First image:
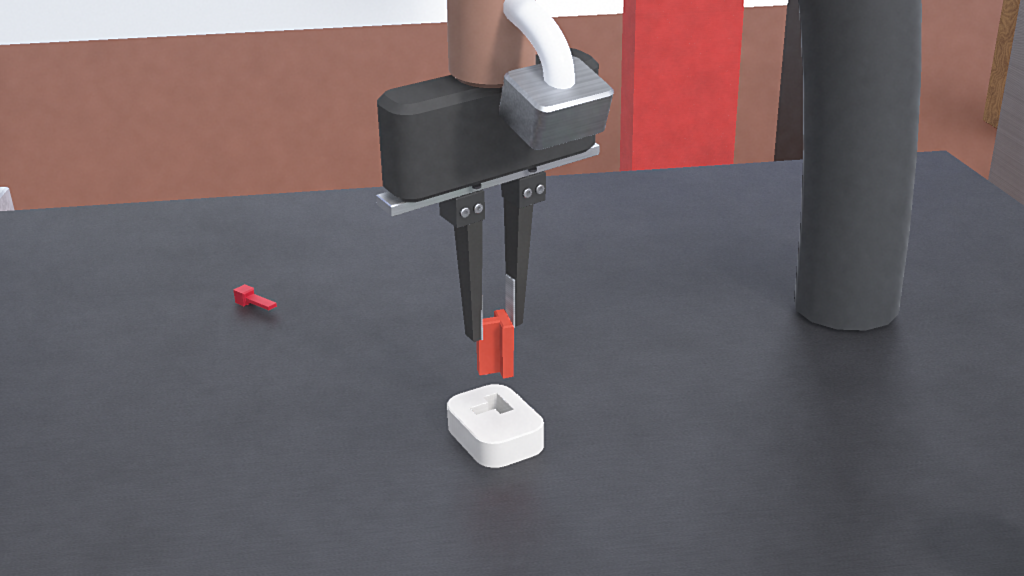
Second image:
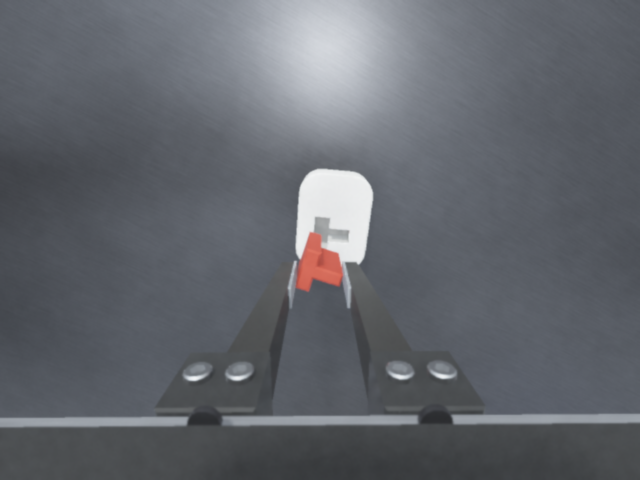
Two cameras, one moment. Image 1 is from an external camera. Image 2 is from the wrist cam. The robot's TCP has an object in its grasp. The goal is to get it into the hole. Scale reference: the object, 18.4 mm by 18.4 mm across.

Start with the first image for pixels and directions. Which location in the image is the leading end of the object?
(493, 371)
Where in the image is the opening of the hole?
(489, 405)
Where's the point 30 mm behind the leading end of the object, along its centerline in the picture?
(493, 327)
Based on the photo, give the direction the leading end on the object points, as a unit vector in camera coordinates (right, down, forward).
[0.00, 0.85, 0.53]
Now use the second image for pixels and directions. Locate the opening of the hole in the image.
(331, 235)
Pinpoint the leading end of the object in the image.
(320, 252)
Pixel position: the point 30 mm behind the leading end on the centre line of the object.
(321, 270)
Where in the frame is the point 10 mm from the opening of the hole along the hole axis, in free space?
(331, 241)
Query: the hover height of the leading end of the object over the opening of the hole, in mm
20.1 mm
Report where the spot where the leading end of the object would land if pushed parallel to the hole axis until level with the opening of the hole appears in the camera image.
(321, 239)
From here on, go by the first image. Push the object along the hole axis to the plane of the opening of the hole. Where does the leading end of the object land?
(495, 400)
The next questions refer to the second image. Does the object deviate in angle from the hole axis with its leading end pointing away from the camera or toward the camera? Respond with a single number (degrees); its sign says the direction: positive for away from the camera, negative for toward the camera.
5
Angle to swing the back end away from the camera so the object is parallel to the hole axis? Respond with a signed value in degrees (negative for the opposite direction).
5
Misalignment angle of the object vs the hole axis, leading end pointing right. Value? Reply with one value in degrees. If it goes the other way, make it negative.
-2
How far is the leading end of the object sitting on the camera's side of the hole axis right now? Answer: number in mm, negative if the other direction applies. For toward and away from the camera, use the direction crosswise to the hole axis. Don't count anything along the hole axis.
-2.7
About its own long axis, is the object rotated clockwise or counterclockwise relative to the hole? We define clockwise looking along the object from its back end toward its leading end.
Clockwise
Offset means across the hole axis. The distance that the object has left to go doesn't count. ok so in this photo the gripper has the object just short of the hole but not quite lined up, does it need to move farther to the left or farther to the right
farther to the right
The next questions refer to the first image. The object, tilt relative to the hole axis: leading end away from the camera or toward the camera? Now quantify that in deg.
Away, 5°
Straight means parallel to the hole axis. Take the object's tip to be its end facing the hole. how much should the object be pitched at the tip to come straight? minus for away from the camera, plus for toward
+5°
